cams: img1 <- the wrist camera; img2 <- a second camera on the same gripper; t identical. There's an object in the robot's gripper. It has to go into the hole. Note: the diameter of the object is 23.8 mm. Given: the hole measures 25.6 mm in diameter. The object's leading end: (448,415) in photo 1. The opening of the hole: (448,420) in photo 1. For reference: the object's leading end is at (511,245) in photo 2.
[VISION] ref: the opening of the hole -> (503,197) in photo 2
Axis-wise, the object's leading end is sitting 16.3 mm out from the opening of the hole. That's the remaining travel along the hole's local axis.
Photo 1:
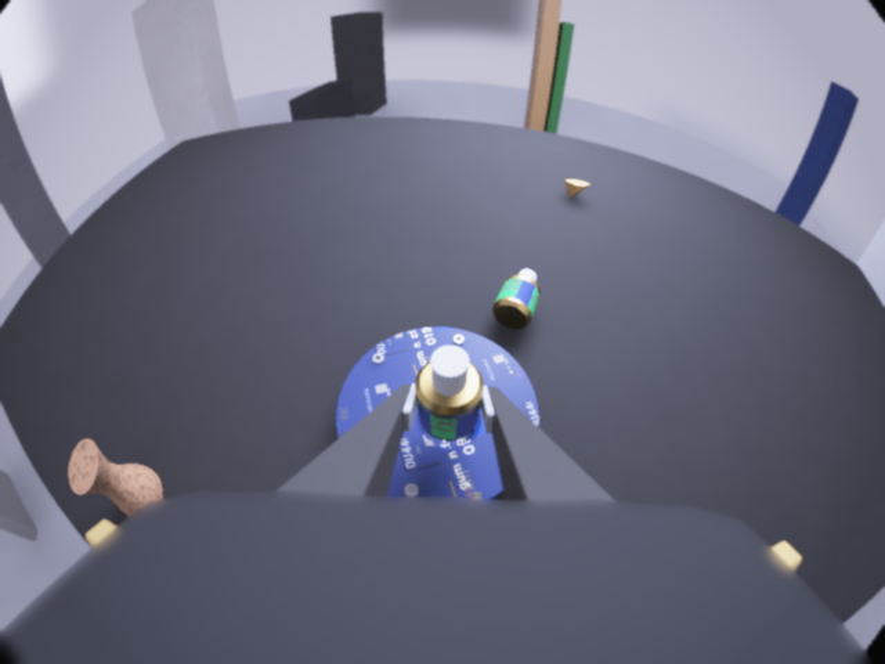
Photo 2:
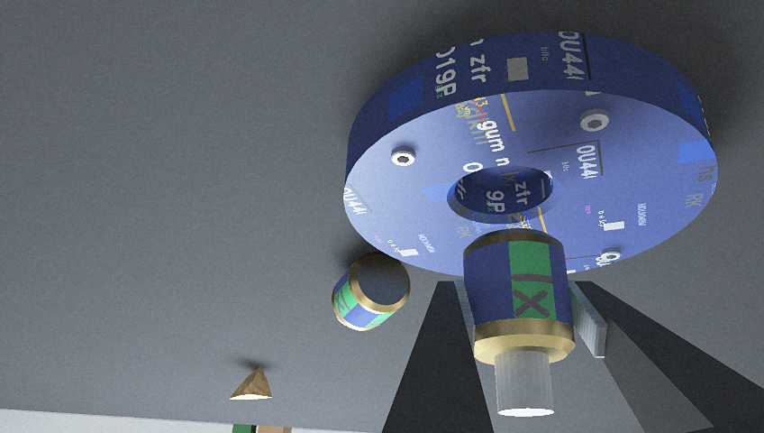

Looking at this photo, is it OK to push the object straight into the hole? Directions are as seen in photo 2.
No. Tilt the object's back end 3° toward the viewer, pivoting on its leading end. Shift the object 1.3 mm to the left and 4.4 mm away from the viewer. Then guide it straight in.
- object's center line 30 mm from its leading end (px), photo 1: (449,376)
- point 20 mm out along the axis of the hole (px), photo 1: (450,402)
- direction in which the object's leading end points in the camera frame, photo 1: [0.01, 0.67, 0.75]
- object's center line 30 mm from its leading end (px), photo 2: (522,369)
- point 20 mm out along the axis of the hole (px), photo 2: (507,266)
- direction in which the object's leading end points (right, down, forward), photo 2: [0.02, -0.91, 0.42]
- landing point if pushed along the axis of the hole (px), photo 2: (508,188)
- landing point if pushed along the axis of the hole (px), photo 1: (447,429)
